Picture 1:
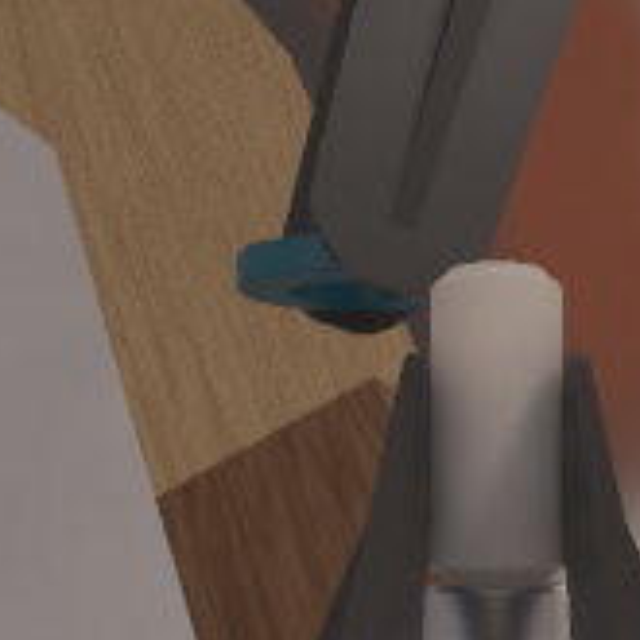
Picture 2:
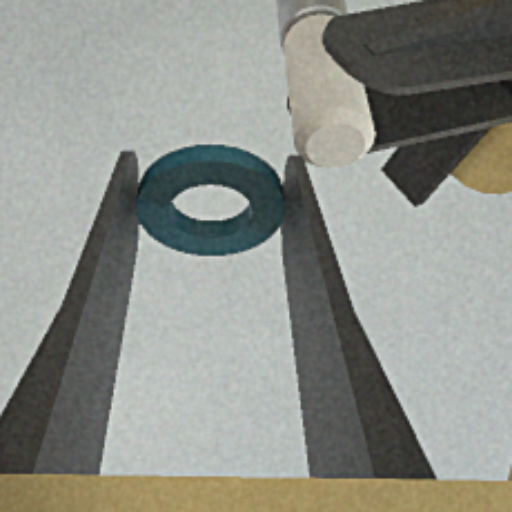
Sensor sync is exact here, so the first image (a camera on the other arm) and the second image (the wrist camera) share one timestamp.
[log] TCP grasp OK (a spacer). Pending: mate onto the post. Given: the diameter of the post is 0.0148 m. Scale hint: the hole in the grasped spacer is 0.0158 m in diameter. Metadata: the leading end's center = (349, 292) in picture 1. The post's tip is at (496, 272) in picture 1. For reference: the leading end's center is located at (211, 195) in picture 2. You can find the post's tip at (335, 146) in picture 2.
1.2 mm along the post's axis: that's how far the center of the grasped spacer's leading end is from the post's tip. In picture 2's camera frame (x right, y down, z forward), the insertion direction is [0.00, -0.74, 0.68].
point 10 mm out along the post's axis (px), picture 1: (496, 186)
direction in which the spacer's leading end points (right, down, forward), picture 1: [0.03, 1.00, -0.09]
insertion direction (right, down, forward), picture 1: [0.00, 0.99, -0.10]
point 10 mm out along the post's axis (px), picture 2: (342, 186)
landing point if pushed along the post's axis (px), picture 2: (211, 190)
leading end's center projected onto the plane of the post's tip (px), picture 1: (349, 302)
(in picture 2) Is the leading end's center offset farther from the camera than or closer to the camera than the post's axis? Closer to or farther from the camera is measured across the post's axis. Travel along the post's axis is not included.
farther
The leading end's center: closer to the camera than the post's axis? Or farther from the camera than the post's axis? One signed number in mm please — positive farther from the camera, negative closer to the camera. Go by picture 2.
+9.4
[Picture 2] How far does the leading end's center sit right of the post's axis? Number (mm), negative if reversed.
-24.0
